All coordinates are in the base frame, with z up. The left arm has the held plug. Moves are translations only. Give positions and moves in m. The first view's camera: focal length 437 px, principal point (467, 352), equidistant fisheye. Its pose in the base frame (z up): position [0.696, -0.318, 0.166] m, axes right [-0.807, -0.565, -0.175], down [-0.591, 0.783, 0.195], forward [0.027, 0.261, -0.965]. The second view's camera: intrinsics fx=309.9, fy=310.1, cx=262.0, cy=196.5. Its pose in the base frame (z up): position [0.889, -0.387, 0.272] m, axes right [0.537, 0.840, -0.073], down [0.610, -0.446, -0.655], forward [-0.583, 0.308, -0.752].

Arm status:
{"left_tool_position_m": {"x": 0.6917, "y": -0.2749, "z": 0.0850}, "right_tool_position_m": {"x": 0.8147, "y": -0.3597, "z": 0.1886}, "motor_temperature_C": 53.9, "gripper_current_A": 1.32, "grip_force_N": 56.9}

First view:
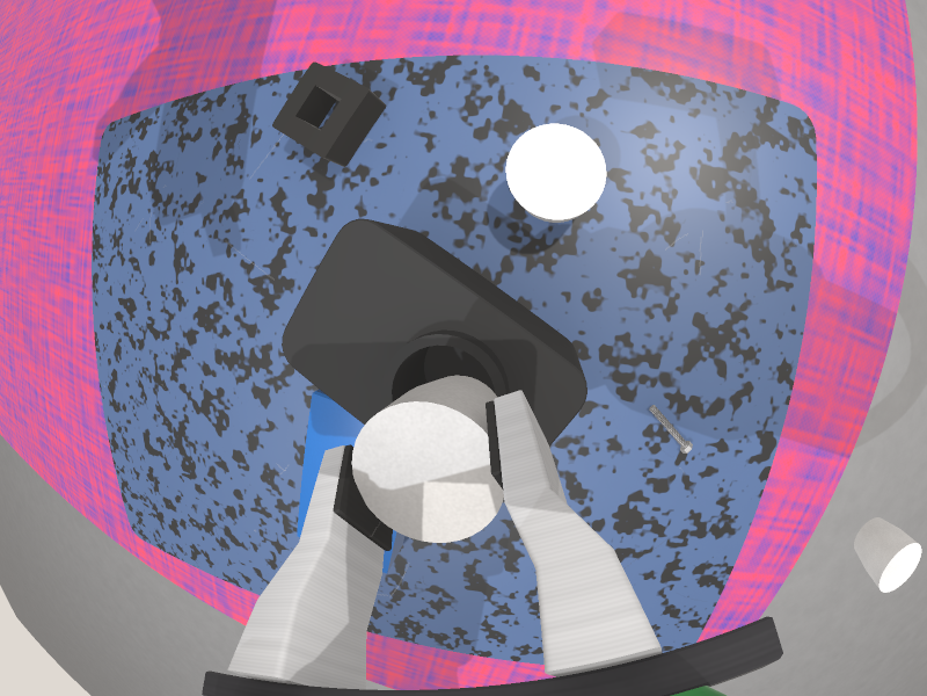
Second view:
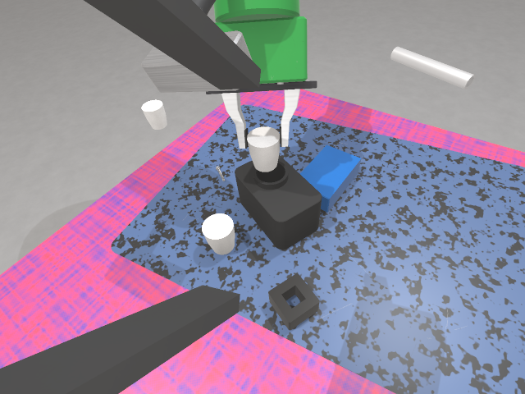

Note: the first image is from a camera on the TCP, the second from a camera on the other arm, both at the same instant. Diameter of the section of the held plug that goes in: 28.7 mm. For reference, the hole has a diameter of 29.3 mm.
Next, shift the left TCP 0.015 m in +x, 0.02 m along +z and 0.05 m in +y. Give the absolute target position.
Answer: {"x": 0.7067, "y": -0.2249, "z": 0.1050}
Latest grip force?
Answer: 56.9 N
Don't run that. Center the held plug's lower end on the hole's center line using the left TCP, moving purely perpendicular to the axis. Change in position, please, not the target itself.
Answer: {"x": 0.0069, "y": 0.0009, "z": 0.0000}
